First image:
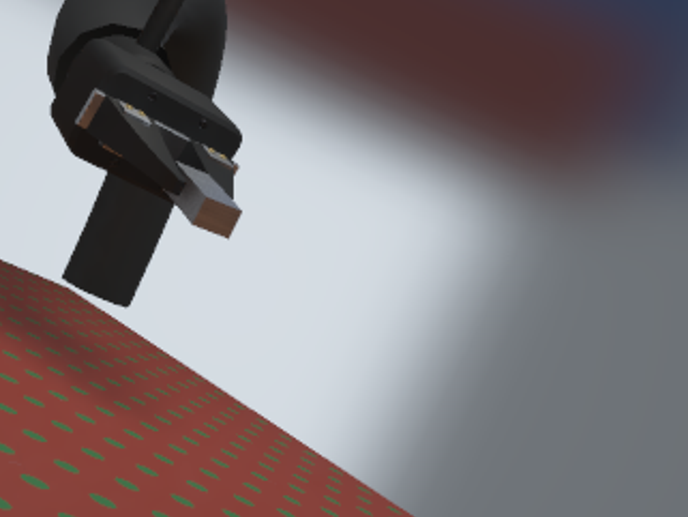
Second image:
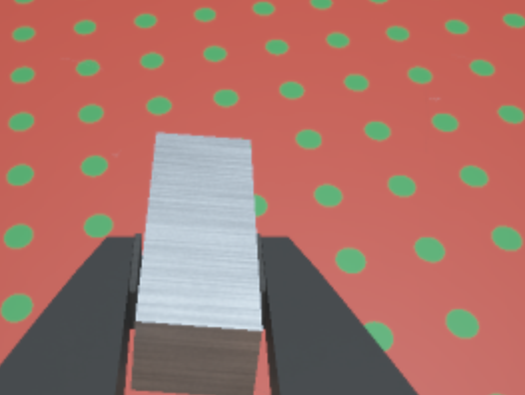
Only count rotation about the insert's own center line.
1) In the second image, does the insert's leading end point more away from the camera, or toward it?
Away
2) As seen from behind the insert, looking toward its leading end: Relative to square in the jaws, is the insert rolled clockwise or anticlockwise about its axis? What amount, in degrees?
4 deg clockwise
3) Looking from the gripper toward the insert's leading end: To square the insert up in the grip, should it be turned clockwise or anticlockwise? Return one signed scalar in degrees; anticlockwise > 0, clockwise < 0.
+4
